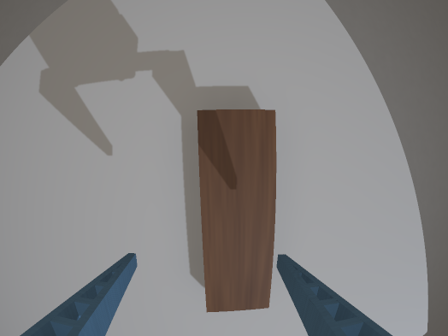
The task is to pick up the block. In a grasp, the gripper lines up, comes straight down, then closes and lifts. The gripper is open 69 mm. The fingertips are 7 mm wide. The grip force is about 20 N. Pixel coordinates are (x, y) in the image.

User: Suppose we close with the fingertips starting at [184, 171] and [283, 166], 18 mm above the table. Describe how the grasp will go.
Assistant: It's held firmly, and lifts cleanly.
